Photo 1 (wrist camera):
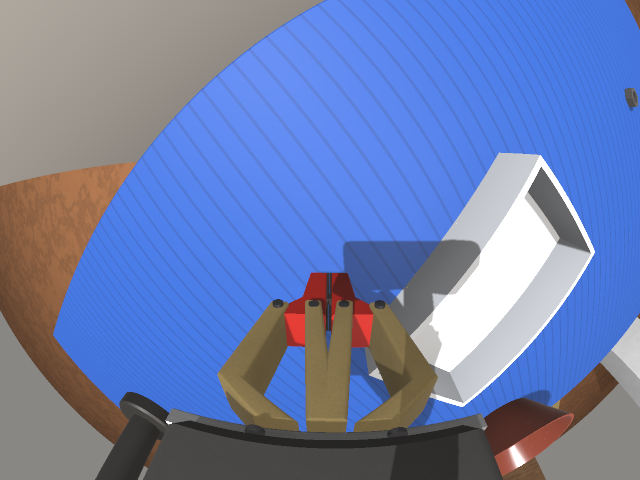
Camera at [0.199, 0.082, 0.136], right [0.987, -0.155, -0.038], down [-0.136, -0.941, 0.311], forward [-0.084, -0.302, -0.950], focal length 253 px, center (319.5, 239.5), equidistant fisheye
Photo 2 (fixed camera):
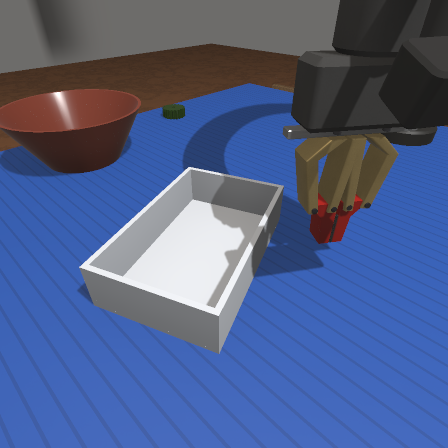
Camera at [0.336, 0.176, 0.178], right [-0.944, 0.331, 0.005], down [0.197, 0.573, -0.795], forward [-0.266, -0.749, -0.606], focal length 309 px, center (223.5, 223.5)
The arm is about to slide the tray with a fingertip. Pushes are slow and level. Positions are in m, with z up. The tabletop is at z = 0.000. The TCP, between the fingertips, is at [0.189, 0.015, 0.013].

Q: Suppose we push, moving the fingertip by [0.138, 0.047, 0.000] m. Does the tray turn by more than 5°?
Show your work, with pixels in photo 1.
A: The push goes from [329, 287] to [537, 181].
In photo 1, it goes mostly right.
The center of mass is at [487, 293].
The push's line passes above the center of mass.
Pushing right, above the center of mass, turns it clockwise.
Answer: Yes.

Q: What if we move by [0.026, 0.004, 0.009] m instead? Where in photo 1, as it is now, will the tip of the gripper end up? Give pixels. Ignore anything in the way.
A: [377, 282]

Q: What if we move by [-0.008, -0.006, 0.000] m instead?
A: [315, 299]

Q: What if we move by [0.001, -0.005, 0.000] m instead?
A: [332, 295]
